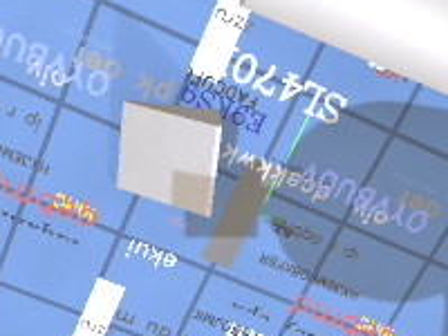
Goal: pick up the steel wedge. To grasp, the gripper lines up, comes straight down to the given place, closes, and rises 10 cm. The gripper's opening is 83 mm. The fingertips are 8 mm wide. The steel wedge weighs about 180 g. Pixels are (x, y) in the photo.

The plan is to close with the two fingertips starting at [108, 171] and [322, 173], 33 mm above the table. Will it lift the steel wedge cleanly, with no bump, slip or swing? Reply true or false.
false
